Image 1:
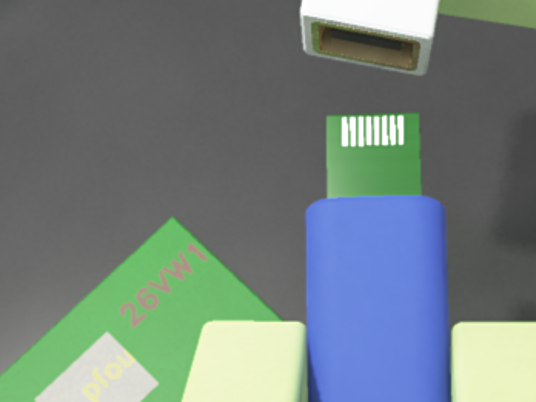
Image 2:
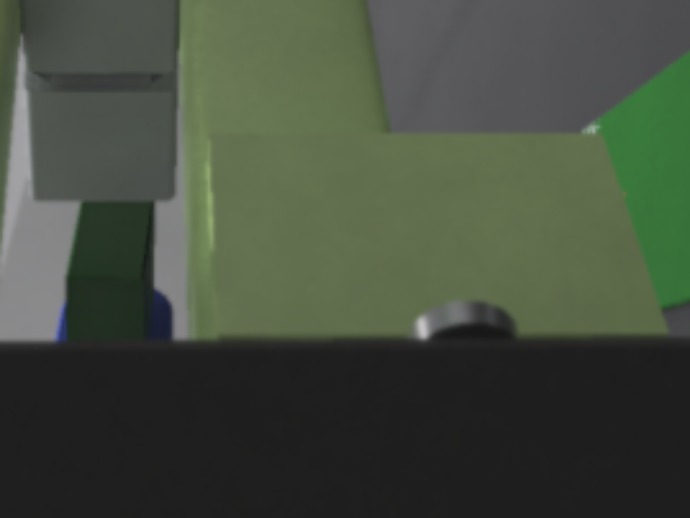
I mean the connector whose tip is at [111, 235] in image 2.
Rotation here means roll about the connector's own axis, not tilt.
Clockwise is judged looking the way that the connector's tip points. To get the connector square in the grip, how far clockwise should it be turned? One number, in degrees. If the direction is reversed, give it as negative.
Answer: 2
